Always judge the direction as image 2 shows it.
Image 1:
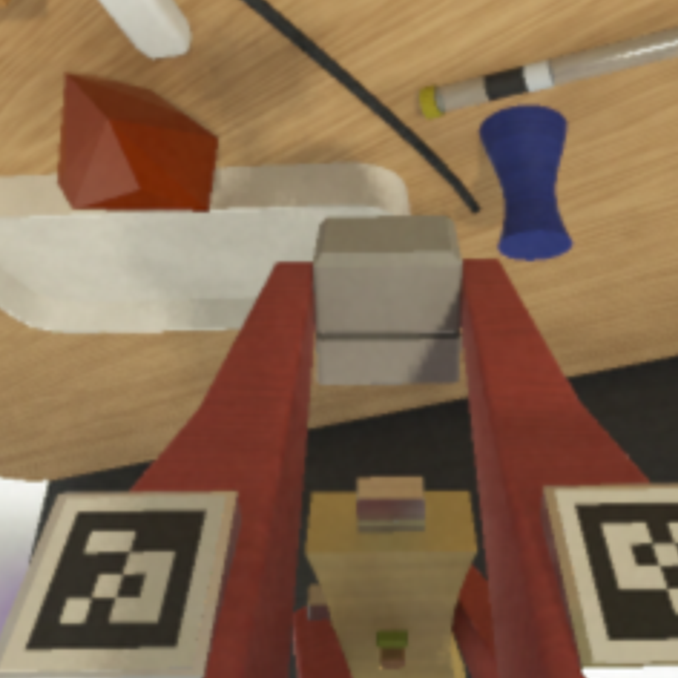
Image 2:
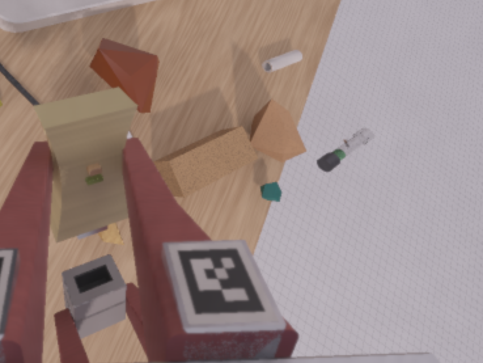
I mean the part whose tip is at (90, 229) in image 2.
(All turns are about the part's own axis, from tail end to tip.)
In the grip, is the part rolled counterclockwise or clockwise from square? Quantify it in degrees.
Counterclockwise, 20°
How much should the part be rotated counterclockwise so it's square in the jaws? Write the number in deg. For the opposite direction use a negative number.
-20
